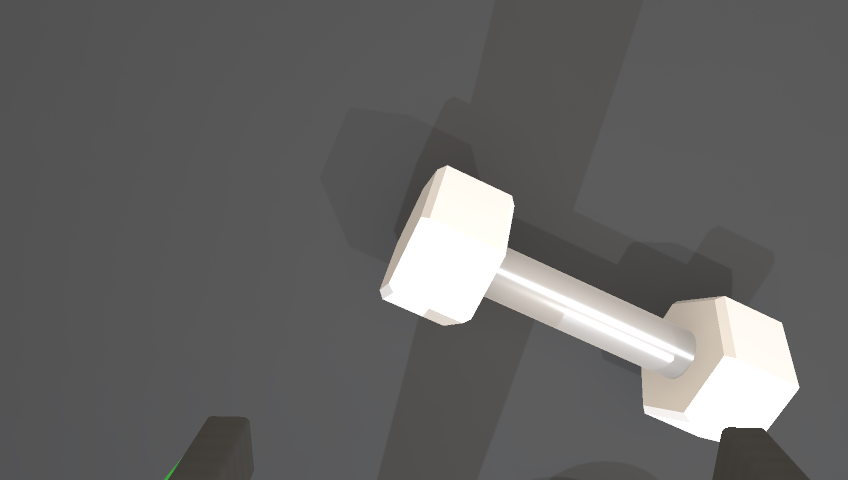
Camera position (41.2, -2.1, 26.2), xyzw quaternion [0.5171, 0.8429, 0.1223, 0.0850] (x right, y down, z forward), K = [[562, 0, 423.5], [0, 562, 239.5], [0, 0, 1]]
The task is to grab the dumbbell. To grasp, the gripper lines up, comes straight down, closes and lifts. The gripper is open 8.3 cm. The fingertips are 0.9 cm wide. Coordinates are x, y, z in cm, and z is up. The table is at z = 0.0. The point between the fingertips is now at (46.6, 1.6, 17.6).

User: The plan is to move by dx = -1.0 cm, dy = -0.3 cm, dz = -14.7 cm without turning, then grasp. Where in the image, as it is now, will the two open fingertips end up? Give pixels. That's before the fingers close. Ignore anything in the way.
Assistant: (361, 201) and (557, 204)

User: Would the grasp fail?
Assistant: Yes

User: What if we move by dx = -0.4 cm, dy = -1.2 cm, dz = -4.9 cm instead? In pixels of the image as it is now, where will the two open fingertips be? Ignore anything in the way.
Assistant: (273, 295) and (594, 301)

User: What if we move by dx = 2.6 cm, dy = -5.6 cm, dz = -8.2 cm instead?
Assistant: (140, 273) and (398, 277)

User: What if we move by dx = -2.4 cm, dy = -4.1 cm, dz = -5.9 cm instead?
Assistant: (212, 168) and (531, 173)

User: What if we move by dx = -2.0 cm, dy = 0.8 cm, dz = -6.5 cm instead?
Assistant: (377, 254) and (672, 260)
